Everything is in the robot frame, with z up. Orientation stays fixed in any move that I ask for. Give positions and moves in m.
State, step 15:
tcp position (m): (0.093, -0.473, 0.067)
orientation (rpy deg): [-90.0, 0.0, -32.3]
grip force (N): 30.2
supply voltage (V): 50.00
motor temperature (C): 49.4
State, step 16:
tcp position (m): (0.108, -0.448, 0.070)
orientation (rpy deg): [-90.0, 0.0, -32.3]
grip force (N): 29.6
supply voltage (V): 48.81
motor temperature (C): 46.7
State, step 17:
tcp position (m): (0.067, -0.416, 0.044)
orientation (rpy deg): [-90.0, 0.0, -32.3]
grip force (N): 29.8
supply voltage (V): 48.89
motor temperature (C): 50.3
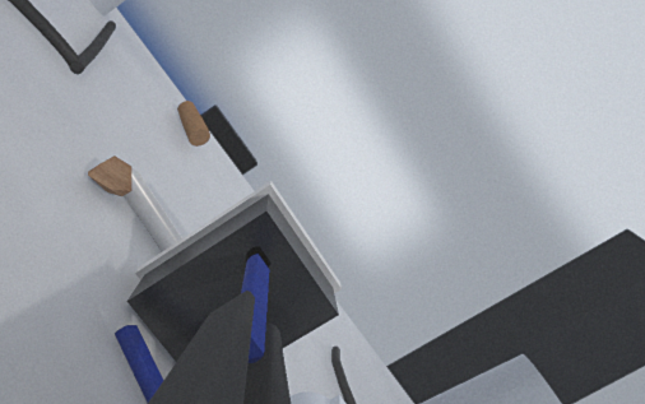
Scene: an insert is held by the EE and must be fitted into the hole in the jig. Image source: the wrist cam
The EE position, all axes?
(0.067, -0.416, 0.044)
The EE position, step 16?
(0.108, -0.448, 0.070)
